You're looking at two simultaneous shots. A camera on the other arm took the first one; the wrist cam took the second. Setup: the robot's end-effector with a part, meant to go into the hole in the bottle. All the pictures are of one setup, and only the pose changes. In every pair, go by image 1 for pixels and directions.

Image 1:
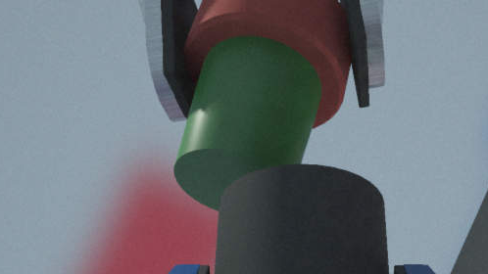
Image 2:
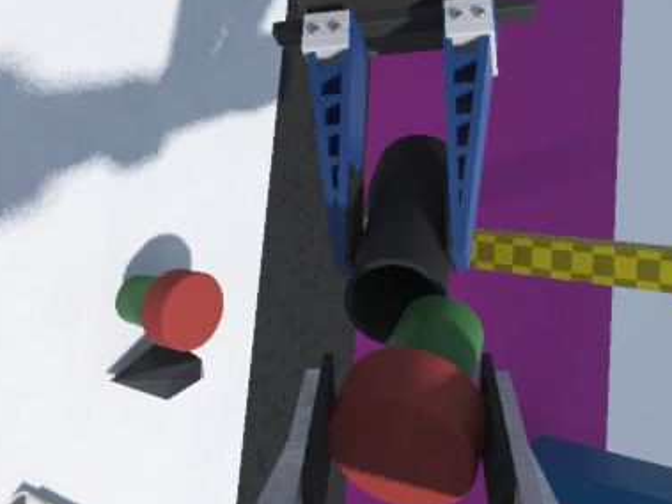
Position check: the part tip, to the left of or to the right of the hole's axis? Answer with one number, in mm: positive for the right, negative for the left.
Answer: -13.3
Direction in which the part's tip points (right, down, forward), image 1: [-0.19, 0.87, -0.46]
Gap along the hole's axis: 7.5 mm

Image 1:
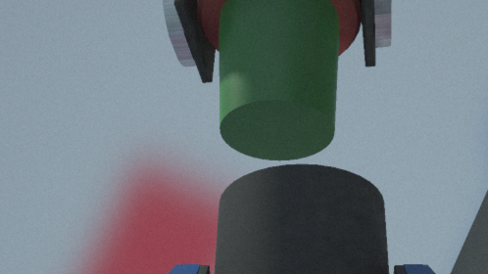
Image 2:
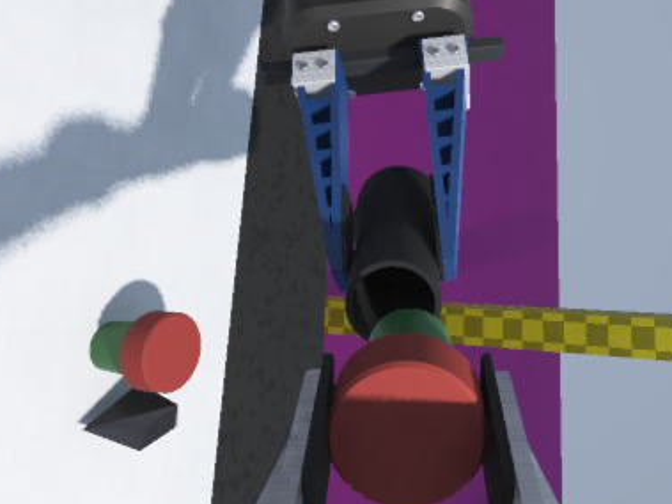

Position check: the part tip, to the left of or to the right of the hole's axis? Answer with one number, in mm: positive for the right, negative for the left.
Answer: -4.9
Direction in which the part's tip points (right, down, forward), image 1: [0.00, 0.94, -0.35]
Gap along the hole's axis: 19.4 mm
